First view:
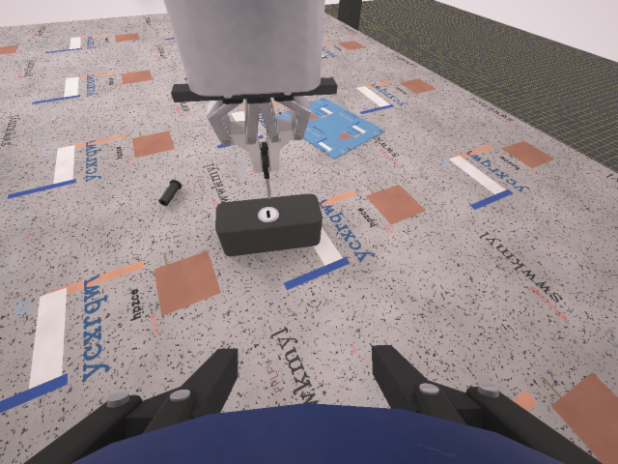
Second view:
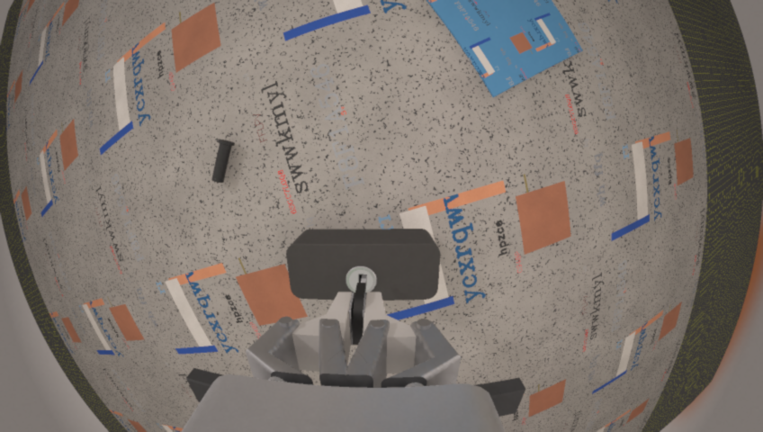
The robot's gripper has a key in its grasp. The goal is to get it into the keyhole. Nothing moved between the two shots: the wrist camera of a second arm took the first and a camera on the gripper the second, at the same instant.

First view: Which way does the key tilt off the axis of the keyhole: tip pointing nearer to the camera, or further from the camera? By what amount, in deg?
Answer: 0°
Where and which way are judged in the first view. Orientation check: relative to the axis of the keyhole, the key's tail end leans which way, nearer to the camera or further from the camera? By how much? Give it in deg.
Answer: 0°
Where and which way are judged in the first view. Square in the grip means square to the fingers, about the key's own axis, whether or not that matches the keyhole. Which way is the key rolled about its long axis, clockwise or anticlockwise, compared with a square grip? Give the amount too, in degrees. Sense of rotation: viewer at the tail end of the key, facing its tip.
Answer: Clockwise, 3°
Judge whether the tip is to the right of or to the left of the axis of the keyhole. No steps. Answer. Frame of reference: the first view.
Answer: Right
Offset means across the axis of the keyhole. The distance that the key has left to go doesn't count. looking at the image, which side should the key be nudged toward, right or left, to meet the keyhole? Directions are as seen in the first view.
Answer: left
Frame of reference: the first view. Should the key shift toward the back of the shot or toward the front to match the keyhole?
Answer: Toward the front
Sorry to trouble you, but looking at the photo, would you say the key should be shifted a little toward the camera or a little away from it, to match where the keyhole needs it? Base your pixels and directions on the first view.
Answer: toward
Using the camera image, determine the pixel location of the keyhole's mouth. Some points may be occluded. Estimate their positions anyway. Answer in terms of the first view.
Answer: (268, 214)
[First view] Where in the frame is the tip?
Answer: (269, 197)
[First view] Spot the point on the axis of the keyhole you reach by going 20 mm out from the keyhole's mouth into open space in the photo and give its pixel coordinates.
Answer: (266, 197)
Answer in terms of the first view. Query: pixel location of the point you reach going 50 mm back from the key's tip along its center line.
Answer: (263, 147)
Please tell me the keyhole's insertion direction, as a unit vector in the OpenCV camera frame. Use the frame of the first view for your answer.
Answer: [-0.03, 0.63, 0.78]
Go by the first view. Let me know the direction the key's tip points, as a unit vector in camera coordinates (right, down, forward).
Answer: [-0.03, 0.63, 0.78]
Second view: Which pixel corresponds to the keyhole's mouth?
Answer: (361, 280)
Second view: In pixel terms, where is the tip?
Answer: (364, 276)
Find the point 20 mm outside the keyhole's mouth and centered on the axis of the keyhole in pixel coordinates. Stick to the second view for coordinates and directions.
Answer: (358, 296)
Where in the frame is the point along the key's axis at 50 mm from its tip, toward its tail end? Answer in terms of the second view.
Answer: (357, 328)
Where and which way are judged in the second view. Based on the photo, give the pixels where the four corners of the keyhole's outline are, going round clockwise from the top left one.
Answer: (358, 274), (363, 274), (363, 287), (358, 287)
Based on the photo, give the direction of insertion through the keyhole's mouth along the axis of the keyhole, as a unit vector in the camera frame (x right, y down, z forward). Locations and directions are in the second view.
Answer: [0.00, -0.21, 0.98]
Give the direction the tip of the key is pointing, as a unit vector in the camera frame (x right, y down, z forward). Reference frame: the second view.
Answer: [0.00, -0.21, 0.98]
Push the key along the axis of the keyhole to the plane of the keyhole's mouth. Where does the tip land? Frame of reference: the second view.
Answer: (365, 268)
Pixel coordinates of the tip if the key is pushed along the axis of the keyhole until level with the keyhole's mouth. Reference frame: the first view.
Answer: (270, 207)
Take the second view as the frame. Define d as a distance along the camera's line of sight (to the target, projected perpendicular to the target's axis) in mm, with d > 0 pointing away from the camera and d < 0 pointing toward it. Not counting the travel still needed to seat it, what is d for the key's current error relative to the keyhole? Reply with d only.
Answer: -8.5
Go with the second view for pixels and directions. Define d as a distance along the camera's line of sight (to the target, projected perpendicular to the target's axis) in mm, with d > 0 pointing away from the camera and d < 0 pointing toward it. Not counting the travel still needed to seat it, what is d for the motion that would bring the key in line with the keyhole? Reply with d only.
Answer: 8.5
